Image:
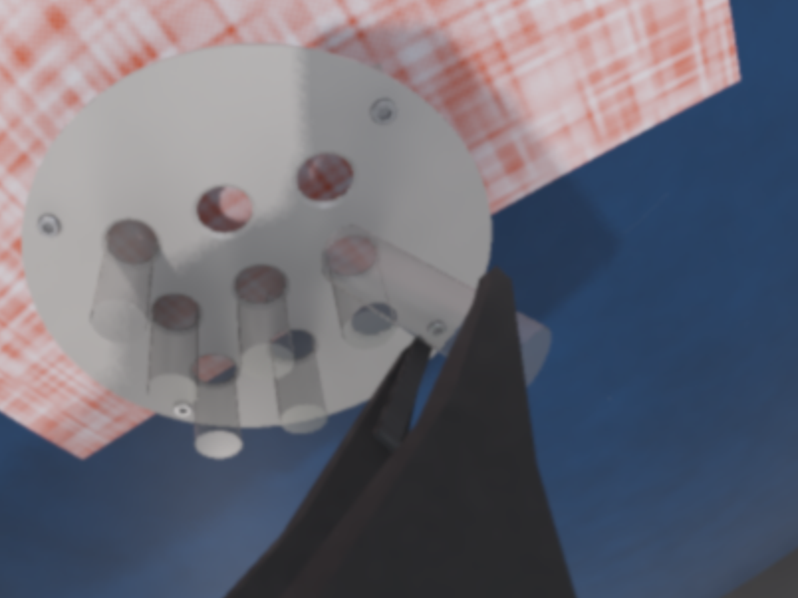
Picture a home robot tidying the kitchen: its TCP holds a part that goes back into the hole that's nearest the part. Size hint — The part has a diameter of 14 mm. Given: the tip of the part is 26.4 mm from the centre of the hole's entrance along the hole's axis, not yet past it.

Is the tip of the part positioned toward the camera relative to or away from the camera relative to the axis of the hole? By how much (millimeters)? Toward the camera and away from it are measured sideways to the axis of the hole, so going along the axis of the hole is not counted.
away, 1.9 mm

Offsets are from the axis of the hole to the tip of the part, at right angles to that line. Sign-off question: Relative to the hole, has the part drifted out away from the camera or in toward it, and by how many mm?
Out away from the camera, 1.9 mm

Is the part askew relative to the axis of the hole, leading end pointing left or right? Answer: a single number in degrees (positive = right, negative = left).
-34

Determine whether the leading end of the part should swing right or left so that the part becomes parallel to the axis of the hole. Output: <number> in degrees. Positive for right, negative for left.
34

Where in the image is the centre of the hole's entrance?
[325, 180]

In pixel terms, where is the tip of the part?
[342, 252]

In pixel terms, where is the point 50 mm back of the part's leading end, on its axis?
[529, 361]

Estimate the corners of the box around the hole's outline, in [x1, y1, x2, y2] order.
[296, 155, 353, 204]

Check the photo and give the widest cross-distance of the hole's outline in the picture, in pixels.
58 px

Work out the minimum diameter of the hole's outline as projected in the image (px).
48 px

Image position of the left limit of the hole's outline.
[297, 186]

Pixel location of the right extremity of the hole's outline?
[353, 174]

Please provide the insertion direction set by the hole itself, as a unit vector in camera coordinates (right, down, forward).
[-0.37, -0.64, 0.67]

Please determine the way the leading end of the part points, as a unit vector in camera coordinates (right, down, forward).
[-0.83, -0.40, 0.39]

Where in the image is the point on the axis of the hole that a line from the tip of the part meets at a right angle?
[338, 246]

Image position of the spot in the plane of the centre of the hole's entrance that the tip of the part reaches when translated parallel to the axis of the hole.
[328, 185]
